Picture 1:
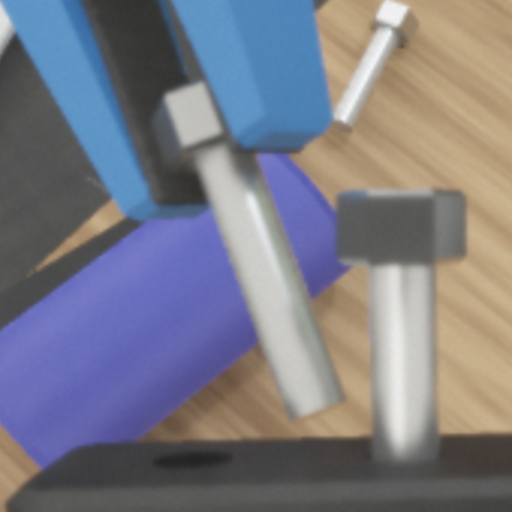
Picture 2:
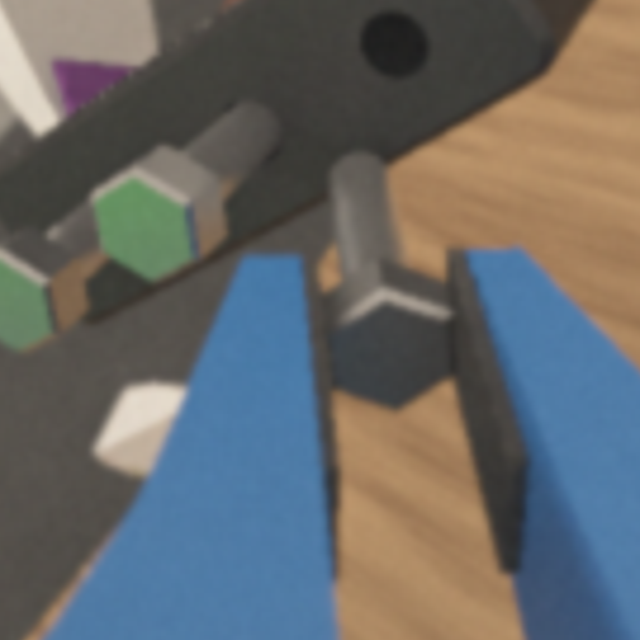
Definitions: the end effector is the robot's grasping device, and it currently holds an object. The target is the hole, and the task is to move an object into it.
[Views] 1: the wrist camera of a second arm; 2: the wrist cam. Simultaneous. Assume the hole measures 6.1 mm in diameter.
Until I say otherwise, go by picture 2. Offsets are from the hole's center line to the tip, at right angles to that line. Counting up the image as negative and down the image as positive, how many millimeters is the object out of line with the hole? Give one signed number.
+12 mm

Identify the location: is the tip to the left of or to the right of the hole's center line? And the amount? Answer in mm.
2 mm left

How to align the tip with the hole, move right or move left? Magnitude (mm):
2 mm right

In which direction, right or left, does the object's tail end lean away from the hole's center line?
Right
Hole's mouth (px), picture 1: [193, 459]
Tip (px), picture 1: [319, 412]
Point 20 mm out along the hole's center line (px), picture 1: [184, 202]
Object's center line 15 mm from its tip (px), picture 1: [259, 250]
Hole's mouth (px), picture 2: [394, 44]
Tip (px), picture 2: [359, 181]
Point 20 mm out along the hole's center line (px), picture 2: [305, 133]
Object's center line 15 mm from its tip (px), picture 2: [373, 258]
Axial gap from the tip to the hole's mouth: 2 mm
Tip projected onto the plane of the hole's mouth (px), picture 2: [367, 171]
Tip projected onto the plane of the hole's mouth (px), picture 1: [319, 436]

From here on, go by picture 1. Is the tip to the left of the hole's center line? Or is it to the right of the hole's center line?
Right

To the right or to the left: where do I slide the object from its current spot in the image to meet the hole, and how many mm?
To the left, 10 mm

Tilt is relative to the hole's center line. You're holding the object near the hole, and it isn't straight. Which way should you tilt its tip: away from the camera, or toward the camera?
away

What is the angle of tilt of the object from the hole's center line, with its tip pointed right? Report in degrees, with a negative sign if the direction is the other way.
18
